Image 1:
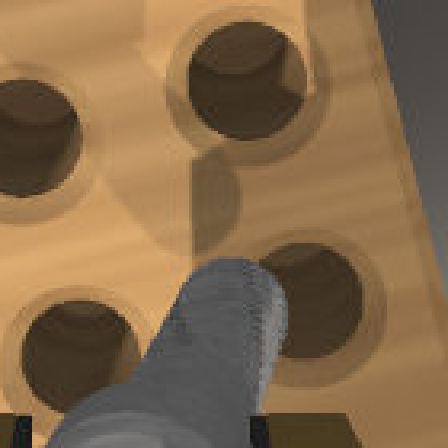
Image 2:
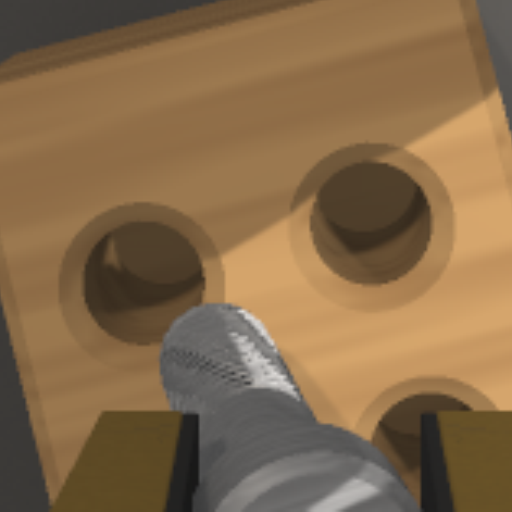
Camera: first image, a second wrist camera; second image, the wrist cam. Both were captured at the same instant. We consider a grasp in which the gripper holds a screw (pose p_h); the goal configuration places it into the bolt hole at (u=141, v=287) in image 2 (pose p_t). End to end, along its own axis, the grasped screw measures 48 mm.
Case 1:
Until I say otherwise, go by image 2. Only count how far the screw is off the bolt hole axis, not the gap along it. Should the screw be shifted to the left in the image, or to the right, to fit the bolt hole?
It should be shifted to the left.

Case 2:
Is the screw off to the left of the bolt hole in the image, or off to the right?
It's off to the right.

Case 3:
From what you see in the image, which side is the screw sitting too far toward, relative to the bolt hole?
The right

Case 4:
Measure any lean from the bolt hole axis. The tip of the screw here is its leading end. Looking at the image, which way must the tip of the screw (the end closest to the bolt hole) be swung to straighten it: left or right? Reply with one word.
right

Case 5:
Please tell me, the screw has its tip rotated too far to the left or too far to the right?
Too far to the left.

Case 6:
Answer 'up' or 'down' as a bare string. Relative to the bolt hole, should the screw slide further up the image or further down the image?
up

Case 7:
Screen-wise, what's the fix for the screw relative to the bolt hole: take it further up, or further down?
Take it further up on the screen.

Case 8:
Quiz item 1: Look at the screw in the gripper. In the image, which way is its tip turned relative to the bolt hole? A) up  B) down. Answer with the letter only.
A

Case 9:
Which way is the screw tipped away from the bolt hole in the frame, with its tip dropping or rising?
rising
